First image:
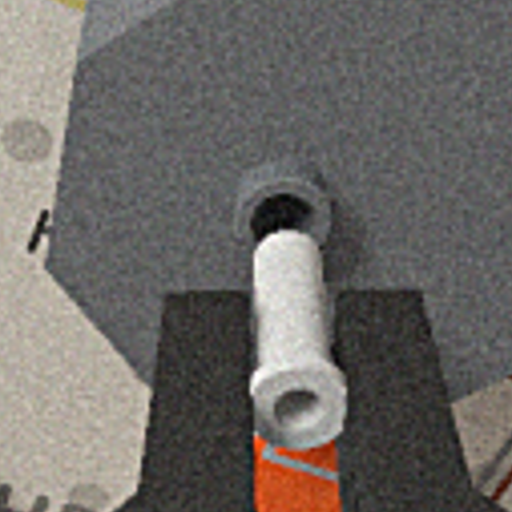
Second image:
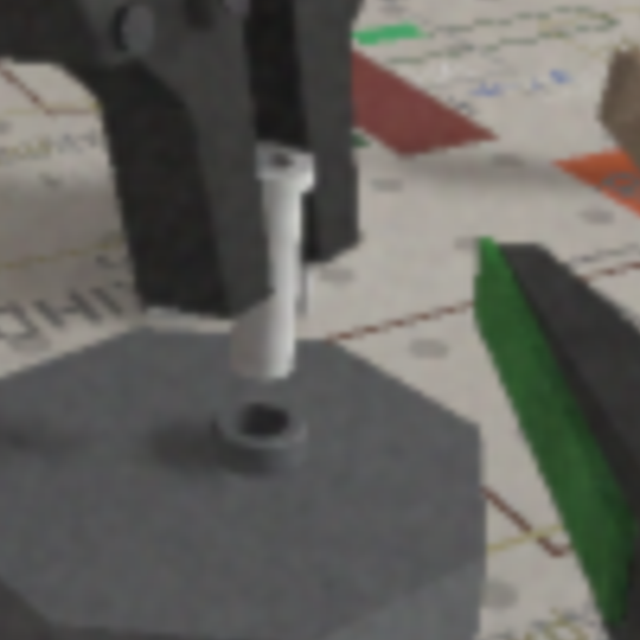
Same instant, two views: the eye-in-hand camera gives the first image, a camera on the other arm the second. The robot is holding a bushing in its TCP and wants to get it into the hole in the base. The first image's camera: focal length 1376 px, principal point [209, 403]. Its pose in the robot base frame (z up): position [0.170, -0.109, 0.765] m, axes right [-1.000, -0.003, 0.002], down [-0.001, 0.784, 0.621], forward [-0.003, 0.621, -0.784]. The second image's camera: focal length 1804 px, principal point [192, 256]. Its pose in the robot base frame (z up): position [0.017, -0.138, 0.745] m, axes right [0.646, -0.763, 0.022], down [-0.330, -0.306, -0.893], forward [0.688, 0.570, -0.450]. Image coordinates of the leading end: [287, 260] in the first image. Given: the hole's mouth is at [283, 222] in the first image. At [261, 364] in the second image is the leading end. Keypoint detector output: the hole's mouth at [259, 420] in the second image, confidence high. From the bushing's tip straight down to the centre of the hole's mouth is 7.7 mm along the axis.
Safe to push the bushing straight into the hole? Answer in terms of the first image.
Yes. It's lined up and straight, so slide it straight in.
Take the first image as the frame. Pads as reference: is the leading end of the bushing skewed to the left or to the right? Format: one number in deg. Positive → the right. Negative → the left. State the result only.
0
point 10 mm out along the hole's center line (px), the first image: [287, 272]
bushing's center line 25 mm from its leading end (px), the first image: [298, 406]
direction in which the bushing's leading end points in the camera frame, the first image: [0.00, -0.62, 0.78]
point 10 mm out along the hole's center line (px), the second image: [262, 346]
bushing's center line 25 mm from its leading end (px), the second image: [270, 165]
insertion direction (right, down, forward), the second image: [-0.02, 0.89, 0.45]
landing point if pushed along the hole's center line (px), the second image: [258, 420]
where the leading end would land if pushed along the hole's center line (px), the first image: [284, 222]
